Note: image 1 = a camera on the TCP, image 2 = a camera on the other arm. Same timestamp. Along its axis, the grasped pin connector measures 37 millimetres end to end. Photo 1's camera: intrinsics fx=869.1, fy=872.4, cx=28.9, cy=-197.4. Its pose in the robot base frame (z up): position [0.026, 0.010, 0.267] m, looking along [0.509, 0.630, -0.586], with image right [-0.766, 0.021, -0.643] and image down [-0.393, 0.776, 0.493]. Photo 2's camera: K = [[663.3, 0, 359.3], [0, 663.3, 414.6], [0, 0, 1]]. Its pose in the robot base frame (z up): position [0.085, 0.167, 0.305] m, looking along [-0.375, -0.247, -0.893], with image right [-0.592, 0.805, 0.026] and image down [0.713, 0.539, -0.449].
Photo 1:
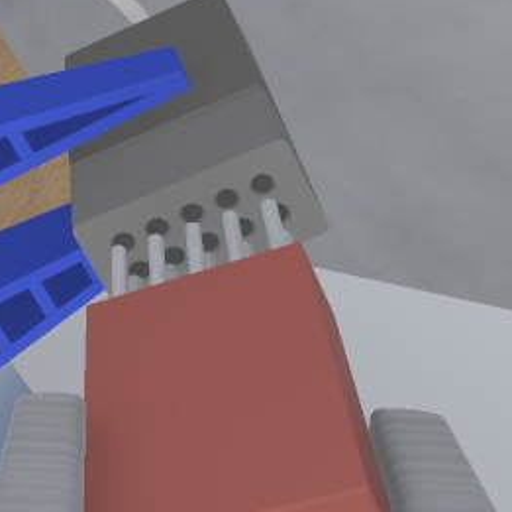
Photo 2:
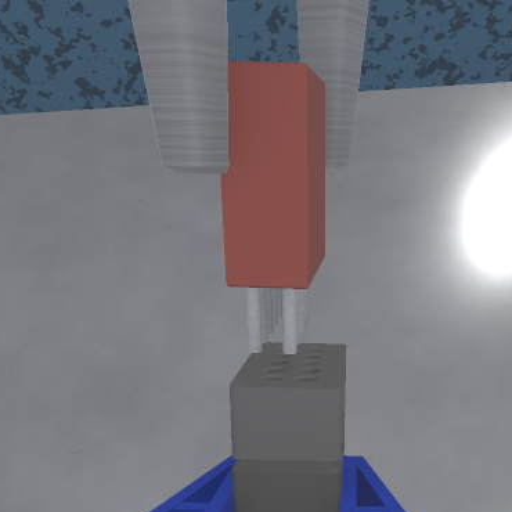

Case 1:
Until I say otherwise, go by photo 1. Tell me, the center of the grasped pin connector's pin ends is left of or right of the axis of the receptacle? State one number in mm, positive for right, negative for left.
-0.5
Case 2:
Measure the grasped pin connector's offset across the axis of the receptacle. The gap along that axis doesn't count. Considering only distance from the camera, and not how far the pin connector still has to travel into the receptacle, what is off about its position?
It is too close to the camera
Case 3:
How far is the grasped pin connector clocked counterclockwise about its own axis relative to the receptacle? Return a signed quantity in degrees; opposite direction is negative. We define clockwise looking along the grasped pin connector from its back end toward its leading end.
-2
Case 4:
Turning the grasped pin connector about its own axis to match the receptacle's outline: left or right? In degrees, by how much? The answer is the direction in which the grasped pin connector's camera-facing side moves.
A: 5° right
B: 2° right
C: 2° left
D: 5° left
C
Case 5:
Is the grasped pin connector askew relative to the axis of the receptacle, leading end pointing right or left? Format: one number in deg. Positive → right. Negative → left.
4
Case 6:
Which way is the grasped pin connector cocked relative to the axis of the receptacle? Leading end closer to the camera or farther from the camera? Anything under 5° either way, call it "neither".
neither
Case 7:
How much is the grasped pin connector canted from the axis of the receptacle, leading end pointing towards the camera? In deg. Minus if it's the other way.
1
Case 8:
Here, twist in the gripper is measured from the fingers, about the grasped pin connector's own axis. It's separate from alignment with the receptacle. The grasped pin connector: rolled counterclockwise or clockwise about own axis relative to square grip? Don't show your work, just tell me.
Counterclockwise
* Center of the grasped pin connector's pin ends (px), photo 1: [200, 243]
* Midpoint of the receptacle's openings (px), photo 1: [200, 229]
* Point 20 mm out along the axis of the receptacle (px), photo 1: [231, 358]
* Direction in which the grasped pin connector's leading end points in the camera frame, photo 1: [0.09, -0.28, 0.96]
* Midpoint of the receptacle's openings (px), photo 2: [295, 362]
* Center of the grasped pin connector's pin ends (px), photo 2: [282, 333]
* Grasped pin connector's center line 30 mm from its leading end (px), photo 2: [278, 128]
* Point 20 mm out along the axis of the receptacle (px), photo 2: [295, 234]
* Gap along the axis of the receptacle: 4.7 mm
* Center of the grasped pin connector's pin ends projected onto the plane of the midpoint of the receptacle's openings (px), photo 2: [282, 362]
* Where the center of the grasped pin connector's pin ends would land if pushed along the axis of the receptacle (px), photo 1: [193, 217]
